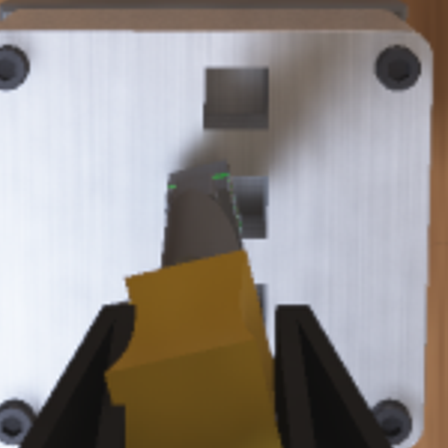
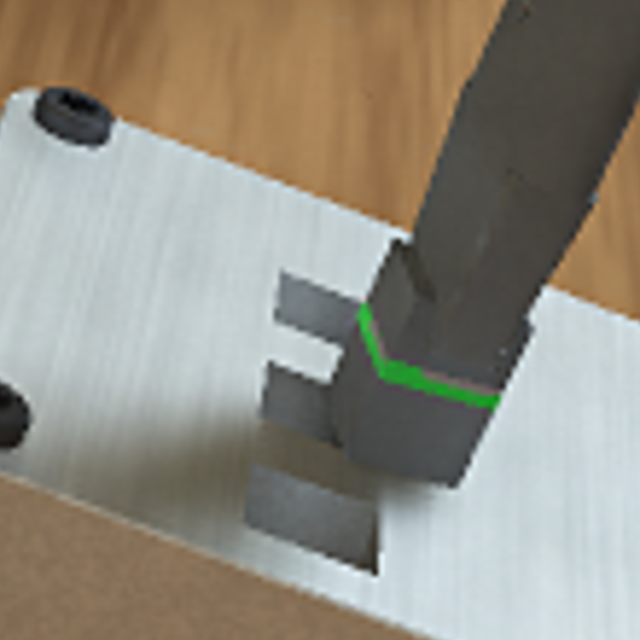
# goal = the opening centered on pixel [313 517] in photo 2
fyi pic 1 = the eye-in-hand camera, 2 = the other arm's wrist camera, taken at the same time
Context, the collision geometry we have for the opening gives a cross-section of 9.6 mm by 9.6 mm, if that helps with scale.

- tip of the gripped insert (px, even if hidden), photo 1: [204, 193]
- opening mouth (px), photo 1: [236, 98]
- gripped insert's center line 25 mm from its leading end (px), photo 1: [204, 258]
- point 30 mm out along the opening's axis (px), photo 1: [243, 156]
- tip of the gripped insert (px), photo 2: [388, 443]
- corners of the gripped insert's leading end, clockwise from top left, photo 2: [324, 399], [430, 428], [453, 488], [344, 459]
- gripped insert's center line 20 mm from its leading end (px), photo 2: [500, 202]
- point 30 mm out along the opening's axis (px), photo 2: [490, 133]
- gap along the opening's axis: 0.6 mm
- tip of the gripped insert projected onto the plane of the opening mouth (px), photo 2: [385, 450]
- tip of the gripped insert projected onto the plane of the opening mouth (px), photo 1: [204, 192]
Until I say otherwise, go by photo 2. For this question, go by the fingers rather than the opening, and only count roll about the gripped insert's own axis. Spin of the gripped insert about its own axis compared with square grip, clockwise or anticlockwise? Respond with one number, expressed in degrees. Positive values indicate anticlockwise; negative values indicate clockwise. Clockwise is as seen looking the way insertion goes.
14
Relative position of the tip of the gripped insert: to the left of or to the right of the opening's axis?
right
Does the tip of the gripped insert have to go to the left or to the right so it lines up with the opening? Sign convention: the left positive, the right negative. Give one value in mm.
2.5
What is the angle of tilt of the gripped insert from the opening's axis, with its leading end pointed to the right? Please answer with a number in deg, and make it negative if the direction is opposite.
0
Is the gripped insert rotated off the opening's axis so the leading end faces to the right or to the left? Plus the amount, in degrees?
0°
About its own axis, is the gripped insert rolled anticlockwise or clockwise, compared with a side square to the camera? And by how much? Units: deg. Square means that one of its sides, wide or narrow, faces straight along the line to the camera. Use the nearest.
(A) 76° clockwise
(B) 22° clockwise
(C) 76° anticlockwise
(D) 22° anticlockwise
D
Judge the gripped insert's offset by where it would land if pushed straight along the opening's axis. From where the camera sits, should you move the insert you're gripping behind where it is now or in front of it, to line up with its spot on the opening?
In front
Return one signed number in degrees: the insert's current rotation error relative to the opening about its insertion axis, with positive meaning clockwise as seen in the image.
-14
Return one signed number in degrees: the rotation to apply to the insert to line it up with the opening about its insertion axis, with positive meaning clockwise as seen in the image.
14
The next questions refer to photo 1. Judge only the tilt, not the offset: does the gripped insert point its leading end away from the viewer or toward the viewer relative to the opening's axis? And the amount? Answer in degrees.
0°
